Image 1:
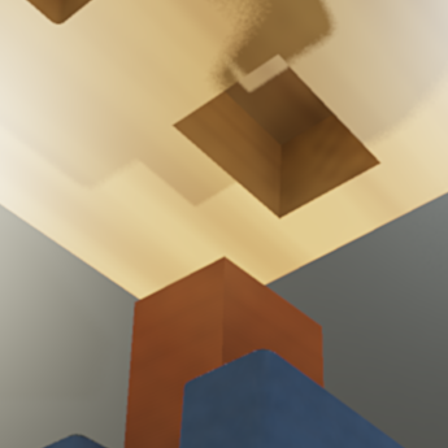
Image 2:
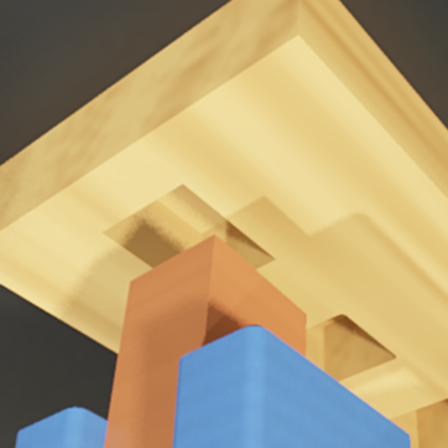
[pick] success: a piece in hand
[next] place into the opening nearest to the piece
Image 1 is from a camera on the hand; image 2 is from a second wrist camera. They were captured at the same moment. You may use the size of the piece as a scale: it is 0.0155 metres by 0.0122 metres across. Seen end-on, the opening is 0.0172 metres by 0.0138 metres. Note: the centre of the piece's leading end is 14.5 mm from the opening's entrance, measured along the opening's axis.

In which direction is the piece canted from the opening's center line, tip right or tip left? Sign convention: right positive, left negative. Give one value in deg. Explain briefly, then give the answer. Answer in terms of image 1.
Tip at (230, 311)
10 mm back along its center line: (228, 395)
If it were straight, that would be at (226, 392)
The difference has a component of 2.5 px right
At about 10.14 px/mm, that's 2.5 / 10.14 = 0.2 mm
Its back end leans asin(0.2 / 10) = 1° that way, so its tip points left
So: -1
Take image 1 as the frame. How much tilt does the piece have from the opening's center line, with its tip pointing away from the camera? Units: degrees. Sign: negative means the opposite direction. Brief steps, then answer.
Tip at (230, 311)
10 mm back along its center line: (228, 395)
If it were straight, that would be at (226, 392)
The difference has a component of 3.2 px away from the camera
At about 5.49 px/mm, that's 3.2 / 5.49 = 0.6 mm
Its back end leans asin(0.6 / 10) = 3° that way, so its tip points towards the camera
So: -3
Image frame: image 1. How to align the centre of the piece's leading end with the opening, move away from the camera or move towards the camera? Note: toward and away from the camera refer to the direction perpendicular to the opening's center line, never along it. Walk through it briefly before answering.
Image 1: tip at (230, 311), opening at (278, 144)
Image 2: tip at (220, 294), opening at (190, 246)
Let g be the gap along the axis, d the offset away from image 1's camera, and s the offset to the right in image 1
s ≈ -4.3 mm
In image 1 it looks 16.6 mm out along the axis: 0.69 g + 0.73 d + 0.02 s = 16.6
In image 2 it looks 4.9 mm out along the axis: 0.77 g - 0.64 d + 0.05 s = 4.9
Solving: g = 14.4 mm, d = 9.3 mm
So: towards
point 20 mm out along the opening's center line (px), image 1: (275, 298)
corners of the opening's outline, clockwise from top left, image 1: (171, 125), (278, 54), (381, 163), (279, 219)
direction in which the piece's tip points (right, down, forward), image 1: [-0.01, -0.90, 0.44]
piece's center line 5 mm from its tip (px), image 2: (217, 330)
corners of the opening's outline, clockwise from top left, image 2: (101, 232), (183, 183), (276, 259), (196, 299)
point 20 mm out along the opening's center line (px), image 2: (180, 381)
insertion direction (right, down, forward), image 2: [0.01, -0.87, 0.50]
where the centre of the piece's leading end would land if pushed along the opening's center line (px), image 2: (225, 195)
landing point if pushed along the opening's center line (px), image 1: (235, 206)
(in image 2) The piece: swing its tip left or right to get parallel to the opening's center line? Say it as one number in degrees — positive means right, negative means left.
-2
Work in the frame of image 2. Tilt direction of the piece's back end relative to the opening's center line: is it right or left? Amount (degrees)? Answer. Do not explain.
left, 2°
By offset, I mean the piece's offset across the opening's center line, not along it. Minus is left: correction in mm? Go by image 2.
-3.8 mm
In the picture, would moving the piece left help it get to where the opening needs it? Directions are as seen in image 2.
Yes
